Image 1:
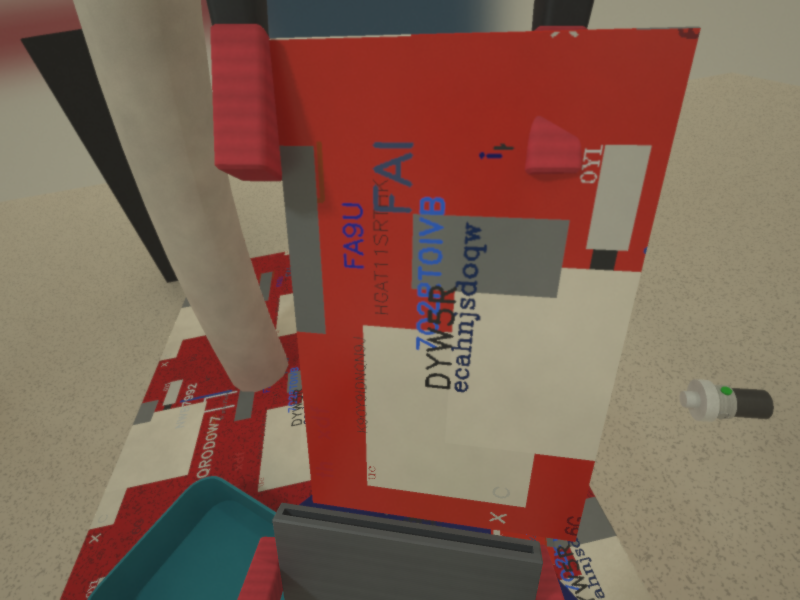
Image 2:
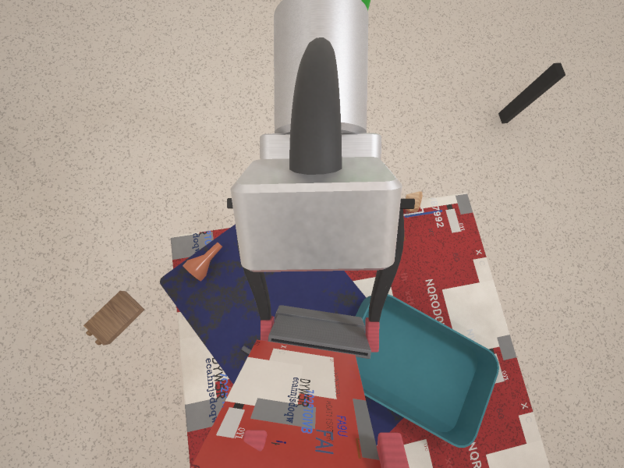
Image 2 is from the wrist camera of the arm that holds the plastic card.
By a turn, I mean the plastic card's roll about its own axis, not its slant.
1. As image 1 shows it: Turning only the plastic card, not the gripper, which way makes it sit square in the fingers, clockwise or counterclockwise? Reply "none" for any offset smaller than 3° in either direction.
counterclockwise
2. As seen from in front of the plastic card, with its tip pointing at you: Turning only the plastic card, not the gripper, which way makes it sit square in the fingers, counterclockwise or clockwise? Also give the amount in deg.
8° clockwise
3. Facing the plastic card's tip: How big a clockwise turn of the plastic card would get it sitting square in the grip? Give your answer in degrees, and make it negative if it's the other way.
8
